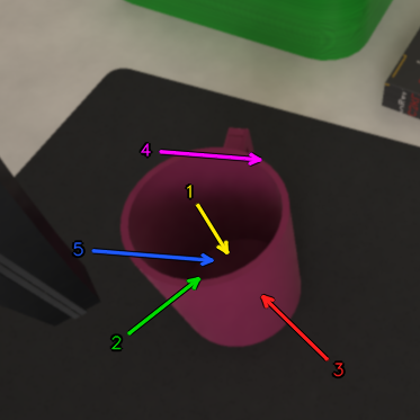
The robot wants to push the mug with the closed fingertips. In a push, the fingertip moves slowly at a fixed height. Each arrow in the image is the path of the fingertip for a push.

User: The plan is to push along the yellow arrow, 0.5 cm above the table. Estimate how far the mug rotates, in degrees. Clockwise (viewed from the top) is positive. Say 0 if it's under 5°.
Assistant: 0
